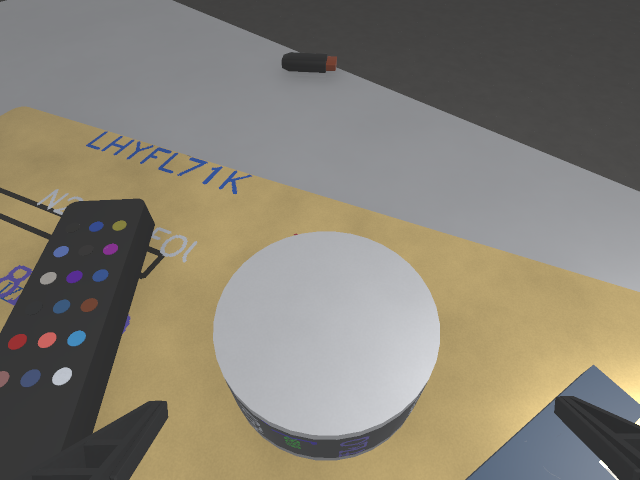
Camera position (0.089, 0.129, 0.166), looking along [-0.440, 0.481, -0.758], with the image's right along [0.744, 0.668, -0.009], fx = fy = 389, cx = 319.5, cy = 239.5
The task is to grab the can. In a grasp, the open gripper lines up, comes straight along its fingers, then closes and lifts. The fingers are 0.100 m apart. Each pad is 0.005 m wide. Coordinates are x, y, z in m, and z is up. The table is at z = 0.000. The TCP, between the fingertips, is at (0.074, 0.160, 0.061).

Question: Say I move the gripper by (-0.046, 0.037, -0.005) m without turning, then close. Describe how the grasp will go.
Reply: The fingers miss it, and close on air.

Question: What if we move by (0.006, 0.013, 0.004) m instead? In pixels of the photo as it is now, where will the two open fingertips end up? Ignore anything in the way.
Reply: (219, 380) and (600, 375)

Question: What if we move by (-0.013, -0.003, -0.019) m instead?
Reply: (155, 407) and (480, 404)

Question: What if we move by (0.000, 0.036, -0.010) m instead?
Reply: (272, 331) and (583, 327)

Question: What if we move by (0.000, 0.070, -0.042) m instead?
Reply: (338, 313) and (571, 311)

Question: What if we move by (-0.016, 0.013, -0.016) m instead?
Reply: (190, 359) and (497, 355)

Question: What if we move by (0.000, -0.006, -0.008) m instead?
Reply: (159, 434) and (533, 430)

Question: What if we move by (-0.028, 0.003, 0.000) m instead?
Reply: (123, 335) and (462, 331)

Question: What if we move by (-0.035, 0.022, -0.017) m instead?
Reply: (178, 308) and (456, 304)
